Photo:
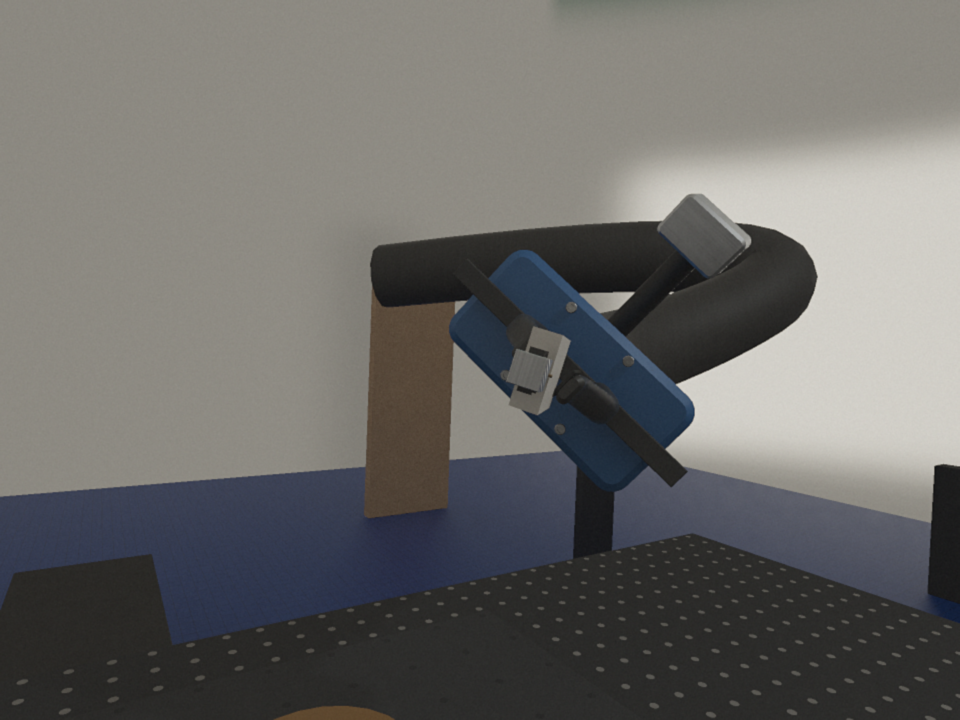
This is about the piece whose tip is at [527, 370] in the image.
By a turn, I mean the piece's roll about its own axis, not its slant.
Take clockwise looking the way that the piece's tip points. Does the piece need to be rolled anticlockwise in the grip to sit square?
Yes
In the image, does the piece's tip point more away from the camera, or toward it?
Toward
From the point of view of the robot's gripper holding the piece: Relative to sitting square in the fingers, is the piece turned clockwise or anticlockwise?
Clockwise
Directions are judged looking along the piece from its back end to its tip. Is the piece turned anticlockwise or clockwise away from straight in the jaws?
Clockwise
